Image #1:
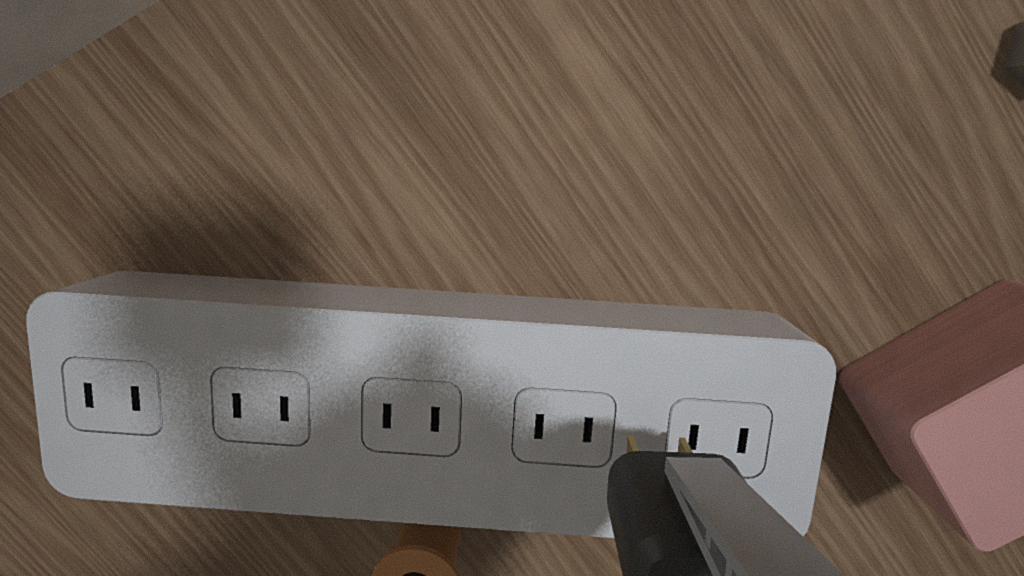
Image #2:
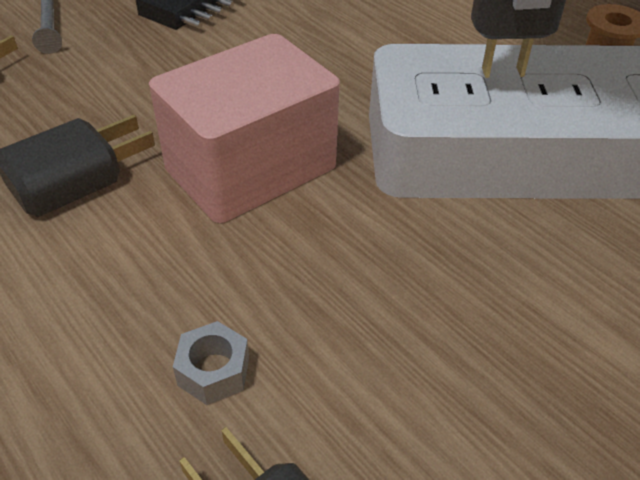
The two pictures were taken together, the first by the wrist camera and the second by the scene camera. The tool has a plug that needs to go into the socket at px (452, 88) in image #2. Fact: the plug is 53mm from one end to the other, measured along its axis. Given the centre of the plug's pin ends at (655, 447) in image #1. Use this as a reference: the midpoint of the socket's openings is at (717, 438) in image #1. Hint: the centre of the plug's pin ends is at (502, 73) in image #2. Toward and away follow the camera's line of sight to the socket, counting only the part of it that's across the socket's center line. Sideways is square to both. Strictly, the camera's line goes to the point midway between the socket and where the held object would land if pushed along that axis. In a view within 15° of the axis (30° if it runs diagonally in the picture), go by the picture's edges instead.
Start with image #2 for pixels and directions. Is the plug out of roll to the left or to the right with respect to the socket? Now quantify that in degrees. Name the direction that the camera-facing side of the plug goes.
Right, 2 degrees

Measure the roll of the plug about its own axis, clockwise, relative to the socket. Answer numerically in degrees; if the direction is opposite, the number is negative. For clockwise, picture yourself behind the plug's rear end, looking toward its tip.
-2
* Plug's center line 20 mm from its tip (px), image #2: (513, 22)
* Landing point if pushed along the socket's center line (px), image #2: (498, 88)
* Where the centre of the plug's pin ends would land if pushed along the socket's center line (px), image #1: (650, 436)
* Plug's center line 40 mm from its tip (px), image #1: (695, 544)

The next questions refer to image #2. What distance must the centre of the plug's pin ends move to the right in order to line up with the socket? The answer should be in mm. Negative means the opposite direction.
-16.5

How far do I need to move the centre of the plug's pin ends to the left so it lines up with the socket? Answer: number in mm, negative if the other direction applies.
16.5

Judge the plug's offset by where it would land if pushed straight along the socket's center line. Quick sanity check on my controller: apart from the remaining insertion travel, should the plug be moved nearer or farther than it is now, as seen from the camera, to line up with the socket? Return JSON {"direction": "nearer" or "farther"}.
{"direction": "nearer"}

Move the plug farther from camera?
No
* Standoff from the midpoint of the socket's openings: 6.6 mm
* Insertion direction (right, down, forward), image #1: [0.04, -0.22, 0.98]
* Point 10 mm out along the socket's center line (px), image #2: (456, 65)
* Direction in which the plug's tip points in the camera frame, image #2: [0.00, 0.69, 0.73]

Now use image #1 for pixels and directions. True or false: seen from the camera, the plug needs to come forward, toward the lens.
False

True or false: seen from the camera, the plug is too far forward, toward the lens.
True
